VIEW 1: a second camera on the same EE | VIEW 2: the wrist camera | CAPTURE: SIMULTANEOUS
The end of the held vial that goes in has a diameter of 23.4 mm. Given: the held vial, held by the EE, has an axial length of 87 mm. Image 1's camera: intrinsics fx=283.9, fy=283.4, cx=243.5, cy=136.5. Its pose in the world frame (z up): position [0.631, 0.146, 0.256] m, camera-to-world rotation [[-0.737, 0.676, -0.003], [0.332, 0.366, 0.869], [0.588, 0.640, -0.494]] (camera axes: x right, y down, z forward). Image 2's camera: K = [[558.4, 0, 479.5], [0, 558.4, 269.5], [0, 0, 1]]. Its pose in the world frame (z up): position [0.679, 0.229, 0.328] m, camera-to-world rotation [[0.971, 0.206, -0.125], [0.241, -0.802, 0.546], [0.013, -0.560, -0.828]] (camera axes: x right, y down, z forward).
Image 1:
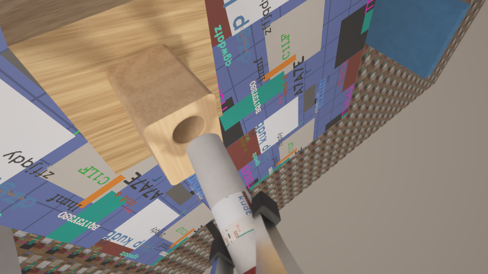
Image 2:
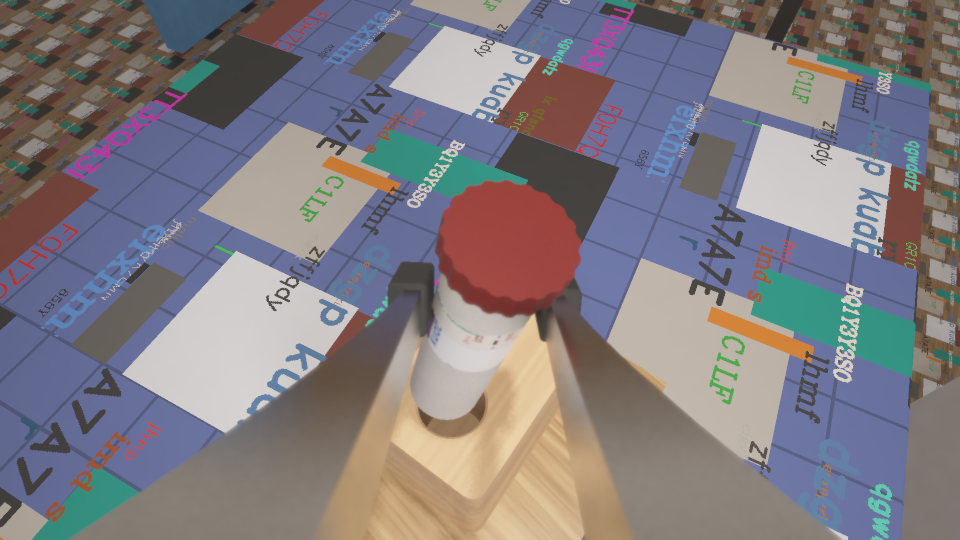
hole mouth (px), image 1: (189,130)
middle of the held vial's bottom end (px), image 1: (202,143)
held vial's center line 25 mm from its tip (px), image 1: (218,176)
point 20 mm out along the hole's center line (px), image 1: (205,150)
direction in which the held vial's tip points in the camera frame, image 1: [-0.43, -0.76, 0.48]
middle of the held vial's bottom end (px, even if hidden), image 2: (445,385)
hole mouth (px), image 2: (451,402)
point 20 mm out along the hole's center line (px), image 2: (449,379)
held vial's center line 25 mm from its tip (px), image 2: (458,356)
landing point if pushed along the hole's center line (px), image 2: (446,402)
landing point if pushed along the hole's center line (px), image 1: (191,129)
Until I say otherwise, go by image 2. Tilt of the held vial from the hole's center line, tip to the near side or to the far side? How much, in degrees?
3.6° to the far side
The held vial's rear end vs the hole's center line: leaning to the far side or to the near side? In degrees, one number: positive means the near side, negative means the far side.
+3.6
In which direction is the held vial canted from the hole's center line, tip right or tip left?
left
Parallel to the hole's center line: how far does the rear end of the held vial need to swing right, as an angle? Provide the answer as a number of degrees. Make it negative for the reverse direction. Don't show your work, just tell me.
-10.8
